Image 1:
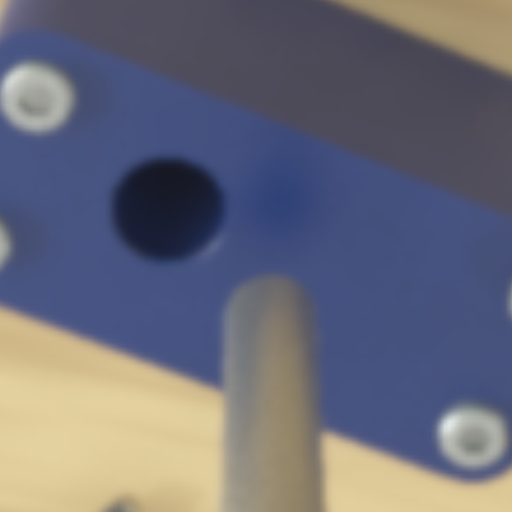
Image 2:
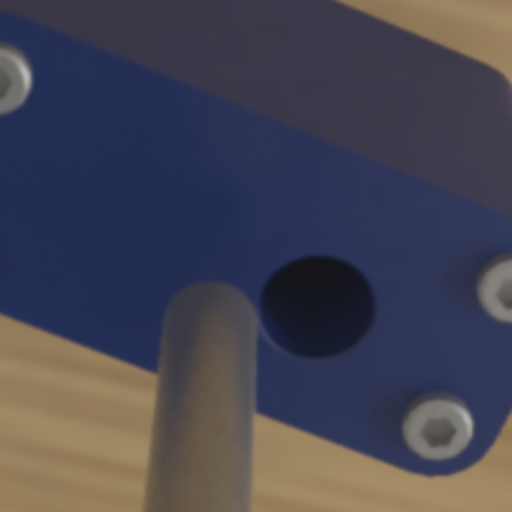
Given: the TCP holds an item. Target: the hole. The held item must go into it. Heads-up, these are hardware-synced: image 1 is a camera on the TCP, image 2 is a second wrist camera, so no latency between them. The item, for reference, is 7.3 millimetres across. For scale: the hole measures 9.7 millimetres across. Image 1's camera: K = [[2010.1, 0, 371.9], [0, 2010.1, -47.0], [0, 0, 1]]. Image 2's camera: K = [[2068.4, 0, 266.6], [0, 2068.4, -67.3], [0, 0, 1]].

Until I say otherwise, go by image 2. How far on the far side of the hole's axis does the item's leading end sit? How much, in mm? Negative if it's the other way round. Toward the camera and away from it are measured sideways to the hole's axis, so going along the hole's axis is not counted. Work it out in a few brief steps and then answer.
Image 2: leading end at (210, 318), hole at (316, 309)
Image 1: leading end at (271, 311), hole at (169, 211)
Let g be the gap along the axis, d the offset away from image 2's camera, and s the offset to the right in image 2
s ≈ -8.6 mm
In image 2 it looks 0.0 mm out along the axis: 0.49 g + 0.87 d + 0.04 s = 0.0
In image 1 it looks 6.6 mm out along the axis: 0.44 g - 0.88 d + 0.2 s = 6.6
Solving: g = 9.3 mm, d = -4.8 mm
Answer: -4.8
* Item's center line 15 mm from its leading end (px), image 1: (272, 411)
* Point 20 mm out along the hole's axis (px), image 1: (149, 329)
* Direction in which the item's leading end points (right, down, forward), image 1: [-0.05, -0.32, 0.95]
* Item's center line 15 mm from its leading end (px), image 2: (203, 422)
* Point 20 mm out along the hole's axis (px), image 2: (328, 441)
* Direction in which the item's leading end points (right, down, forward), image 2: [0.01, -0.32, 0.95]
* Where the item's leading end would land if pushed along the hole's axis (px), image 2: (211, 262)
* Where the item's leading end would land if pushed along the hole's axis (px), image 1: (274, 258)
